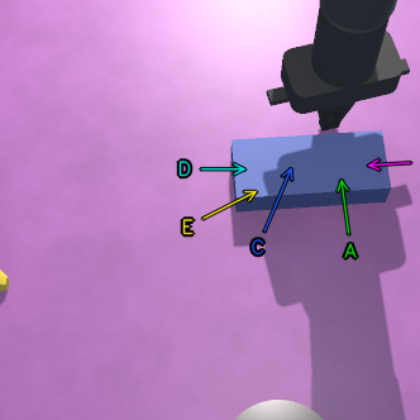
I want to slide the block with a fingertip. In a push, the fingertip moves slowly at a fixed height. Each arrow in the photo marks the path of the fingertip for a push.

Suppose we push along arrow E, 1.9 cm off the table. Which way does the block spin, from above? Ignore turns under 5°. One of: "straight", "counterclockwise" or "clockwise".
straight
